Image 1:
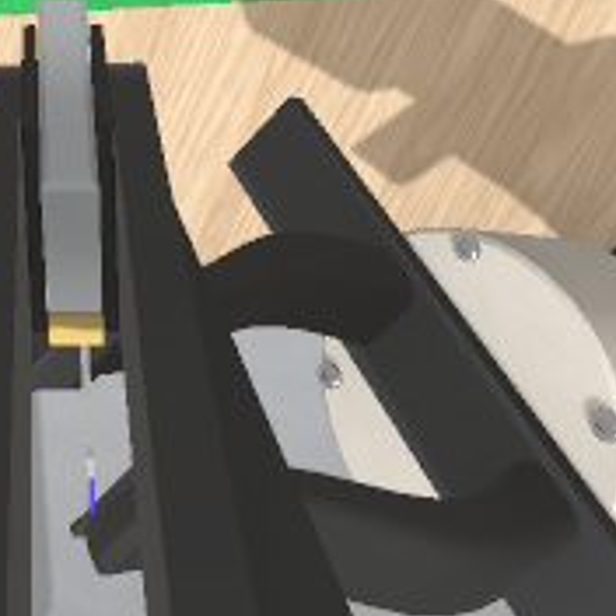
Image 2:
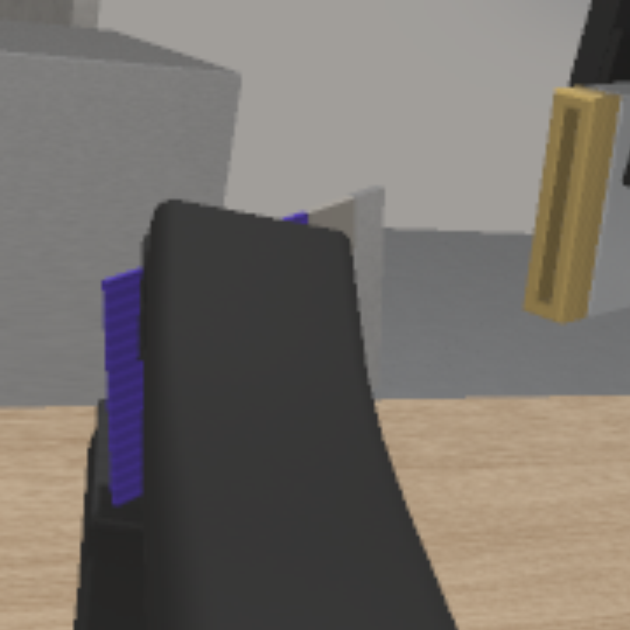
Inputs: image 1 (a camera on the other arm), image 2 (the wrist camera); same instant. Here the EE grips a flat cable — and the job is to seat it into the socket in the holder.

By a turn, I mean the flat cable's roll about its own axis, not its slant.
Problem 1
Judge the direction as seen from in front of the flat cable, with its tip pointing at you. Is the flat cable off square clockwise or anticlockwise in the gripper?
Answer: clockwise

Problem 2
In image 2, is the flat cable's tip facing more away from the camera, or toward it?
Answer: away
